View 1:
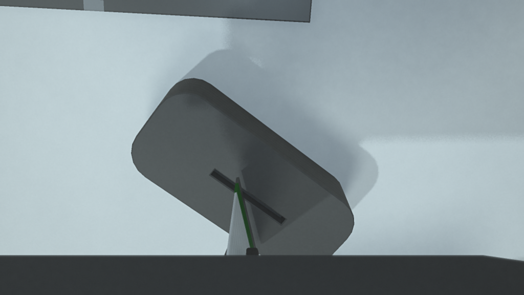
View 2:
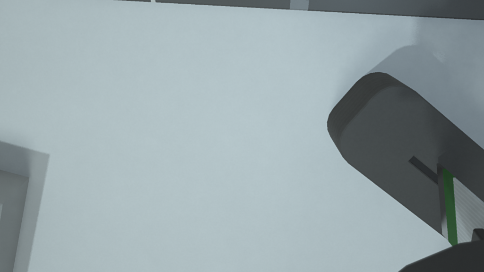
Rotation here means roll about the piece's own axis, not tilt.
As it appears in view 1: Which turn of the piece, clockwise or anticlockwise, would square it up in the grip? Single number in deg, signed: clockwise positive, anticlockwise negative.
12
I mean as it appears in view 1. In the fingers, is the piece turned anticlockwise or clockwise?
anticlockwise
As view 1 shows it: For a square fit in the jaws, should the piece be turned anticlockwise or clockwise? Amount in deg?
clockwise, 12°
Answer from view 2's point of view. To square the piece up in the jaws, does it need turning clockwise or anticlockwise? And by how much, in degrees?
clockwise, 12°
